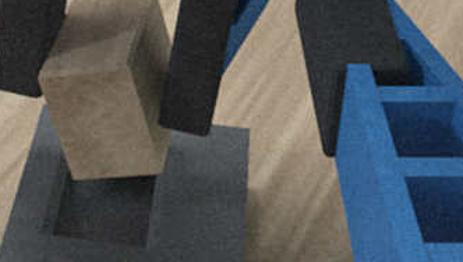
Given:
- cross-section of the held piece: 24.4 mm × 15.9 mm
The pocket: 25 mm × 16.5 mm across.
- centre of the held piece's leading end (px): [131, 134]
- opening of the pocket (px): [108, 184]
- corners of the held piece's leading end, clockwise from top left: [106, 98], [180, 91], [159, 174], [79, 180]
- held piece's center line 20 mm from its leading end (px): [102, 42]
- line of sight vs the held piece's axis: 54°
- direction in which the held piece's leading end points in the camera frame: [0.25, 0.87, 0.43]
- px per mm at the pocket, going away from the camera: 3.8
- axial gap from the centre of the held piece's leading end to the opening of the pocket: 11 mm
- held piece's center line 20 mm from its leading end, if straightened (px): [138, 43]
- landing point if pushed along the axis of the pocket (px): [128, 179]
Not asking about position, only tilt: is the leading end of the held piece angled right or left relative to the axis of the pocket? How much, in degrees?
right, 18°
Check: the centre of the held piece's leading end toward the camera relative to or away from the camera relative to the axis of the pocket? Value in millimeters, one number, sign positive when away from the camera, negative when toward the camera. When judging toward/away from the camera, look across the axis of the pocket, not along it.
+2
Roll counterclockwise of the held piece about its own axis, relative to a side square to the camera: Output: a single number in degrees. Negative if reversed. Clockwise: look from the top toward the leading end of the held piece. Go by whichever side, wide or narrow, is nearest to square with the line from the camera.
-22
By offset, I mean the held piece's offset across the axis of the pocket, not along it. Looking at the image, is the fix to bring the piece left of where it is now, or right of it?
The fix is to bring it left.
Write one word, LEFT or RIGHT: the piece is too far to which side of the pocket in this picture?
RIGHT
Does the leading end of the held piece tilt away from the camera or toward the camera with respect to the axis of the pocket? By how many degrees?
toward, 3°
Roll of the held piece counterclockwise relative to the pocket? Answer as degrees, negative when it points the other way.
-4
